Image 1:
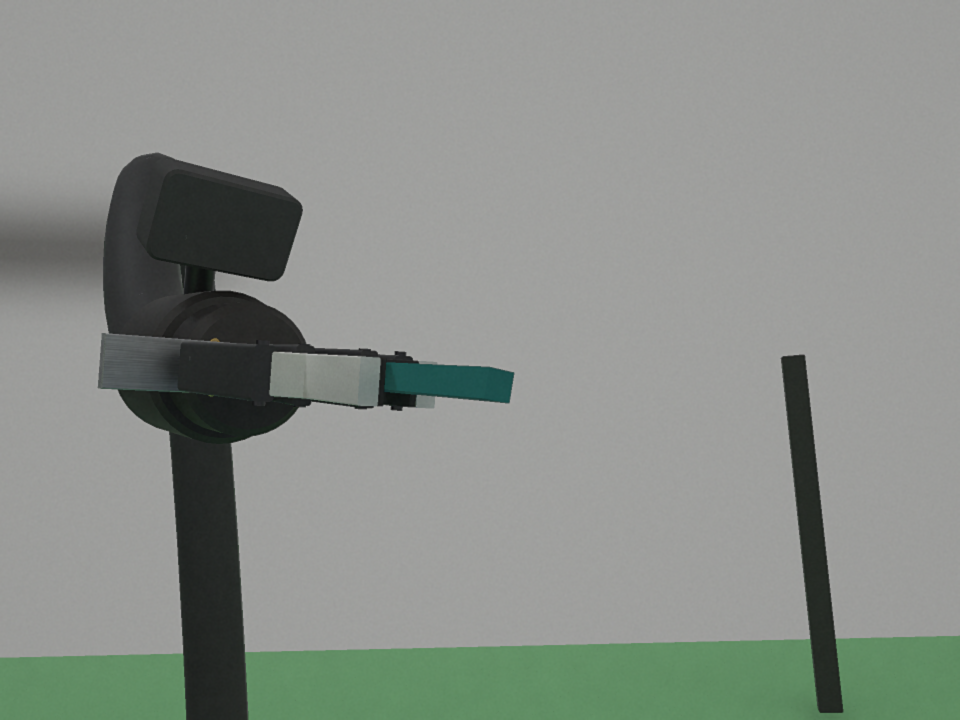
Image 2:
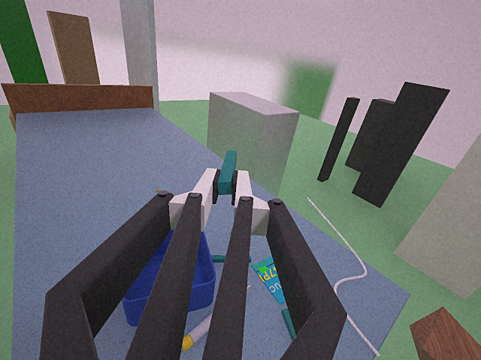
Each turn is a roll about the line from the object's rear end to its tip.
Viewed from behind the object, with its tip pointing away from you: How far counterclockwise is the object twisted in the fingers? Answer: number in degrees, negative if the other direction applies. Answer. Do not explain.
7

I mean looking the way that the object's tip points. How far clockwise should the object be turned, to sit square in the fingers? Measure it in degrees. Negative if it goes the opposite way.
7

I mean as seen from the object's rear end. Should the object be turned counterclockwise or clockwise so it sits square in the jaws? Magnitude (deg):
clockwise, 7 deg
